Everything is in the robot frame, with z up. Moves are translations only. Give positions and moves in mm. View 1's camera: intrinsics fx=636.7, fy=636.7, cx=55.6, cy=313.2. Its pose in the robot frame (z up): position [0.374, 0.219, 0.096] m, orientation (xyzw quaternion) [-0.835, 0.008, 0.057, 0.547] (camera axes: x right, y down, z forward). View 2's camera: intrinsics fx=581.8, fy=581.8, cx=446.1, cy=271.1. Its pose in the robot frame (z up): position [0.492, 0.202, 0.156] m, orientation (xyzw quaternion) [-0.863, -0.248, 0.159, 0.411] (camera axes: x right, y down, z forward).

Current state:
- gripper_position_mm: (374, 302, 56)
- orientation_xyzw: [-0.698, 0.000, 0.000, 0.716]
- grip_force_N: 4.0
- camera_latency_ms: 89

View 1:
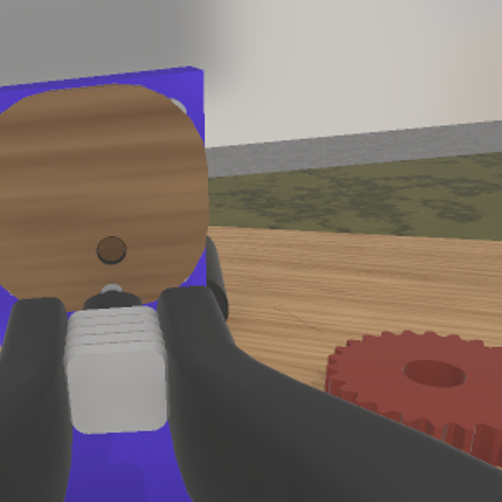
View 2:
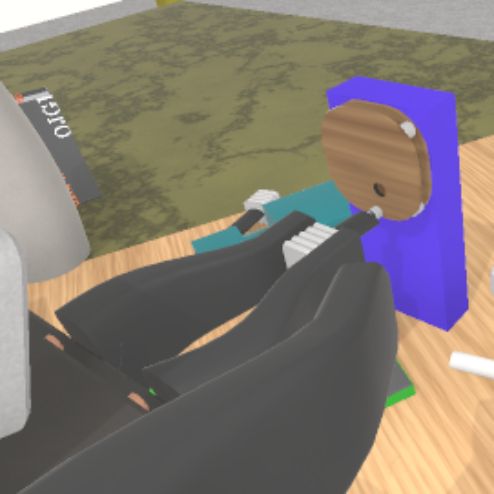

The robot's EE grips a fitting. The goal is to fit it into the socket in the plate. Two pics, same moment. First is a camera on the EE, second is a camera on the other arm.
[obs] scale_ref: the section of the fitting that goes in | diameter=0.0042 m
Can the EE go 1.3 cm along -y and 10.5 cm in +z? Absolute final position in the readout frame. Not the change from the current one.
(374, 289, 161)
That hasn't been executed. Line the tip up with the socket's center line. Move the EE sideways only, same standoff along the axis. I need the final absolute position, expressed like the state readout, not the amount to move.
(374, 302, 63)
